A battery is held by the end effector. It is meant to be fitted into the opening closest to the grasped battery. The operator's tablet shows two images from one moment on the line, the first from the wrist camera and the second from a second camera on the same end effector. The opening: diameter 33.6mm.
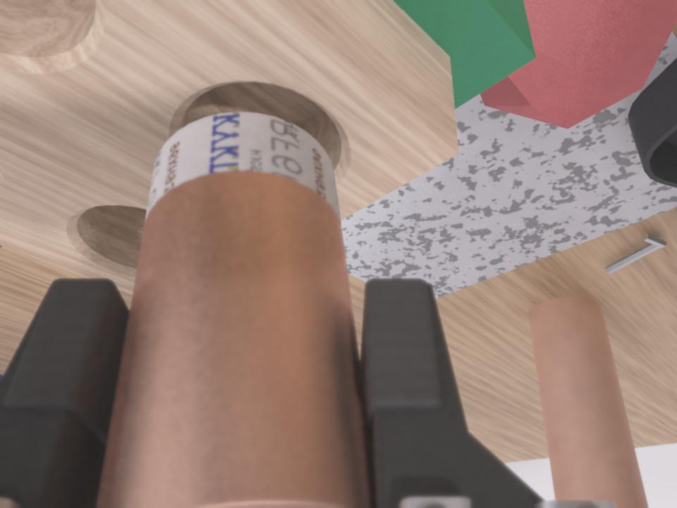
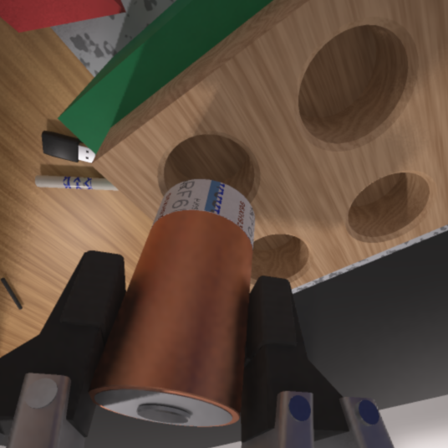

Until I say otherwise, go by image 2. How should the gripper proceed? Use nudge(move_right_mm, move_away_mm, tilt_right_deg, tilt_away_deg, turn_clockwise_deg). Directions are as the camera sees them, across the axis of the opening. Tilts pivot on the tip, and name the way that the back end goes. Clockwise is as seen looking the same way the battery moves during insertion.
nudge(0.9, -6.1, 9, -5, 0)
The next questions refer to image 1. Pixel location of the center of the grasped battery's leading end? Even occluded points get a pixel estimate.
[246, 184]
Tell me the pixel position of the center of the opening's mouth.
[261, 152]
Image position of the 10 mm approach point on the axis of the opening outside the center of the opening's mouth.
[255, 190]
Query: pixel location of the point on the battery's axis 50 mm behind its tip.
[243, 452]
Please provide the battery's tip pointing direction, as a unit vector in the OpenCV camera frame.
[-0.10, -0.77, 0.63]
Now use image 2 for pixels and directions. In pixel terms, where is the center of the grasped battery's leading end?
[207, 217]
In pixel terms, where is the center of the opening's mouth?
[209, 181]
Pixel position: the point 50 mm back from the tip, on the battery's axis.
[175, 360]
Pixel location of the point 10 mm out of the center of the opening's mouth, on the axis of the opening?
[210, 197]
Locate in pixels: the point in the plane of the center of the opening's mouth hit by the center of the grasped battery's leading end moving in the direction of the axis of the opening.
[207, 195]
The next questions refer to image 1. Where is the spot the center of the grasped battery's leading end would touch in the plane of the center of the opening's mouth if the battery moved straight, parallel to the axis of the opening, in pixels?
[255, 131]
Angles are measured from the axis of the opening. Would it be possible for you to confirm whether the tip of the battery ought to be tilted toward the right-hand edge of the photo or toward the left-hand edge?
It ought to be tilted toward the right-hand edge.
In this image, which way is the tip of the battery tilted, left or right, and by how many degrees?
Left, 6 degrees
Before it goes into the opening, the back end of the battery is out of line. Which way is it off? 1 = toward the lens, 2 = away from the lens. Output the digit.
1
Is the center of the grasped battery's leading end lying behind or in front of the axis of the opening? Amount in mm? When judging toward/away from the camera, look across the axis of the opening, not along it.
in front, 6 mm
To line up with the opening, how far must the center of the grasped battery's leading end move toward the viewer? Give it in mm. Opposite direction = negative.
-6
